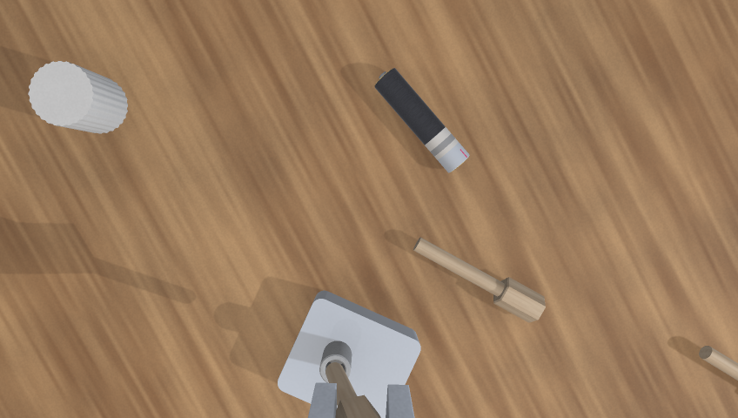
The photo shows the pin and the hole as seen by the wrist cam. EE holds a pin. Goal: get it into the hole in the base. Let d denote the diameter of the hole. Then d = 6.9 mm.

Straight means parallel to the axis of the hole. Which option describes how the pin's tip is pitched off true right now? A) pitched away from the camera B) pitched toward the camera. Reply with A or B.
A
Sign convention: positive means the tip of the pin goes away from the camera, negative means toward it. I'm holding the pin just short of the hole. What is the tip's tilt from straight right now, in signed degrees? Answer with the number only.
6.5
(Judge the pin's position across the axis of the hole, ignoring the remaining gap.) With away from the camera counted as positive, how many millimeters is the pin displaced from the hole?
-3.5 mm
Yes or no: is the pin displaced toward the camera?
Yes
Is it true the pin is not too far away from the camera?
Yes
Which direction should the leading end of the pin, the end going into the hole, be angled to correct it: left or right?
right
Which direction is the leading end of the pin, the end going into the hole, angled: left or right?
left
